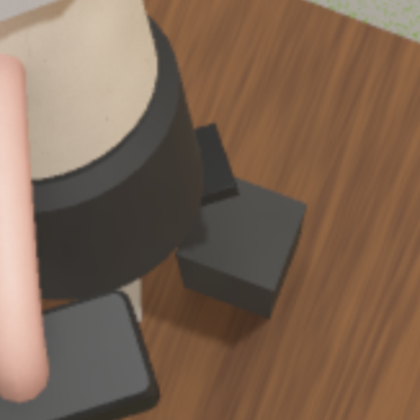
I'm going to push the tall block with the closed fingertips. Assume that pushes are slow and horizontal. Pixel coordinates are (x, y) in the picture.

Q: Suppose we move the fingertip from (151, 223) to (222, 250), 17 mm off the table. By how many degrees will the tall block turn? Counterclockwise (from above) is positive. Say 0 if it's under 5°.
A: 0
